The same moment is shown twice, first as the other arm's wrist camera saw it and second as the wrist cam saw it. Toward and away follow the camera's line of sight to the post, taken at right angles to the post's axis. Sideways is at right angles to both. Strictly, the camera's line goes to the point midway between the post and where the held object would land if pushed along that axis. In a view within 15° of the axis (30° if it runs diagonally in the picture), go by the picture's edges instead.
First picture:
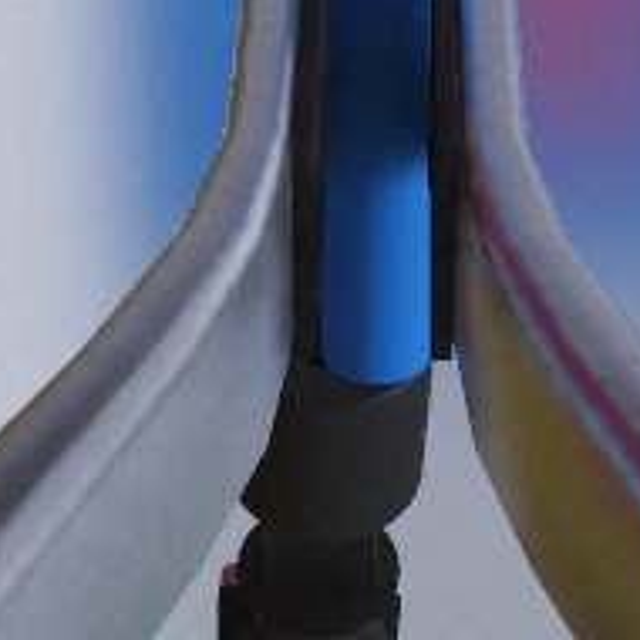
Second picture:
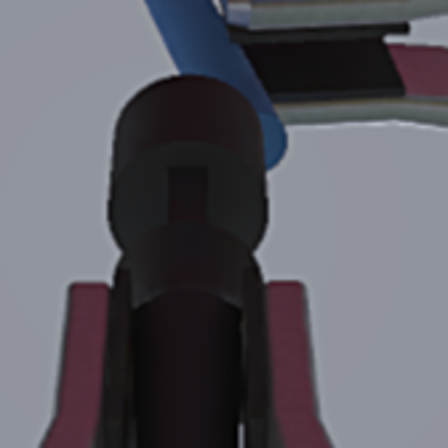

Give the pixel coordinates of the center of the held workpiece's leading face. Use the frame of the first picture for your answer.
[332, 325]
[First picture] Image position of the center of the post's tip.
[376, 351]
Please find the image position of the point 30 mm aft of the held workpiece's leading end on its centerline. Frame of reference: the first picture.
[316, 601]
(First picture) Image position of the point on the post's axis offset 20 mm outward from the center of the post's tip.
[373, 600]
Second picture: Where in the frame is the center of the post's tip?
[253, 145]
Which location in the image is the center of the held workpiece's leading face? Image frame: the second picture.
[188, 140]
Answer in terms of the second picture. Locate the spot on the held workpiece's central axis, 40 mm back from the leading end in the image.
[187, 389]
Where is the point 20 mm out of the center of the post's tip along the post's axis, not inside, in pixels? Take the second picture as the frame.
[311, 257]
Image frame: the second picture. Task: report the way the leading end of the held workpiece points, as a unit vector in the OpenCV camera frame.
[0.01, -0.50, 0.87]
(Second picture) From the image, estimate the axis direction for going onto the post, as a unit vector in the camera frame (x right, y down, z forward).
[-0.21, -0.52, 0.83]
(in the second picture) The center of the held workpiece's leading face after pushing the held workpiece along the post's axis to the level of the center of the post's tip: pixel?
[181, 126]
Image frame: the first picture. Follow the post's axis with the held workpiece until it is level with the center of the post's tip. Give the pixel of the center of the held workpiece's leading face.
[332, 289]
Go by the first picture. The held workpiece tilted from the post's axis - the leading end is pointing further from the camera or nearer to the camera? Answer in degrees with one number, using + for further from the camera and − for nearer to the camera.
-12.9
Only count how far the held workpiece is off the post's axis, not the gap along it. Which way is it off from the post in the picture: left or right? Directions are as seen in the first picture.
Left
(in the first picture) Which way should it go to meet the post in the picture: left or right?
Right
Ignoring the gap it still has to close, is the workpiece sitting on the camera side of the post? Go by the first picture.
No
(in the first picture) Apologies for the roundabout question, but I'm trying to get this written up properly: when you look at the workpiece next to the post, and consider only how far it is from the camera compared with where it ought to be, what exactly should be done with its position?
Move it closer to the camera
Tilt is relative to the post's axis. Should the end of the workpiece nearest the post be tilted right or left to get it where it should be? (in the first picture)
left
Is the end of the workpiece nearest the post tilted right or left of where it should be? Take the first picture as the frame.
right
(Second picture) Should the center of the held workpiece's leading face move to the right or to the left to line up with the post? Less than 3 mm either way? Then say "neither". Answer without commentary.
right
